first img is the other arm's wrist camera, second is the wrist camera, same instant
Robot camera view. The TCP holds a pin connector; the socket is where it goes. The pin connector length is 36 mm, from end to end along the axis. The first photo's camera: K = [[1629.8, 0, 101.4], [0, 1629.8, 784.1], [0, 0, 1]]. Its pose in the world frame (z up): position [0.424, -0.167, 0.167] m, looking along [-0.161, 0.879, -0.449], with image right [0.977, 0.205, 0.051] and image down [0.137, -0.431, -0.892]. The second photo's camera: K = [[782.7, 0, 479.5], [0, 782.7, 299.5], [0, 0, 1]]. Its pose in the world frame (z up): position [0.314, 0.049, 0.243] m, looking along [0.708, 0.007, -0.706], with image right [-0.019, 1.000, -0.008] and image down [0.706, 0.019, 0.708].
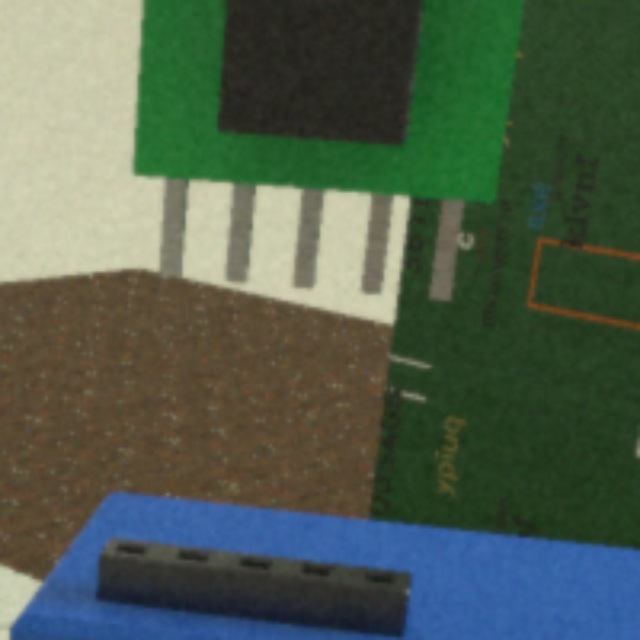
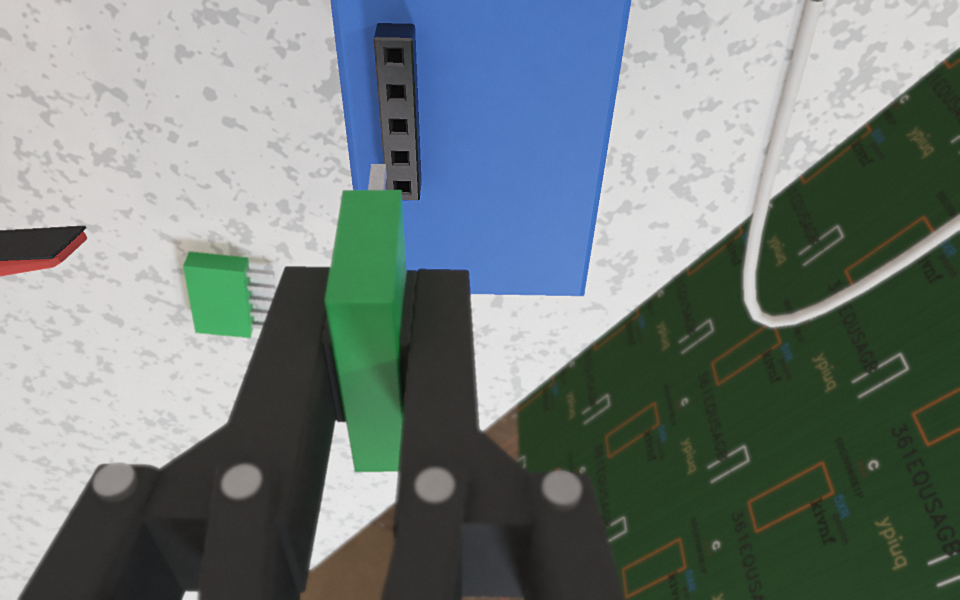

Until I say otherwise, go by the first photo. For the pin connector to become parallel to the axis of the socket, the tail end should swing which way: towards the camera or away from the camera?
Towards
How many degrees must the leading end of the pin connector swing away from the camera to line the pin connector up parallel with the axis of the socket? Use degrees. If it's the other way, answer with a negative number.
2
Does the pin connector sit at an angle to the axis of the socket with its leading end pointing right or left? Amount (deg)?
0°
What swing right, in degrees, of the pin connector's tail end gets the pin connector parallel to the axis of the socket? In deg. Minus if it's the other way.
0
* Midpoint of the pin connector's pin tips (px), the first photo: (303, 287)
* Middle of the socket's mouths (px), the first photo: (255, 562)
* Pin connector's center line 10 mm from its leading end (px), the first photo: (312, 197)
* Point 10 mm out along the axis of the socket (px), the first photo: (262, 486)
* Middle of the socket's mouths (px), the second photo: (398, 126)
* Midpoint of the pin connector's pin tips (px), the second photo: (385, 242)
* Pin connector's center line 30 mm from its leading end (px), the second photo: (374, 368)
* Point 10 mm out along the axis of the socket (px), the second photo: (394, 154)
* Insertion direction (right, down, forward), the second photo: [0.01, -0.71, 0.71]
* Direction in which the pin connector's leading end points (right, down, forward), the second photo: [-0.03, -0.71, 0.71]
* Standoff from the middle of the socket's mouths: 34.4 mm
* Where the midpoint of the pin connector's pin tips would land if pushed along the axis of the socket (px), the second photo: (400, 136)
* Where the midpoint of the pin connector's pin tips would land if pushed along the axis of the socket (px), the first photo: (274, 564)
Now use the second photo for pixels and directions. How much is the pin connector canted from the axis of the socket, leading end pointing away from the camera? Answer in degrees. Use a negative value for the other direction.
1
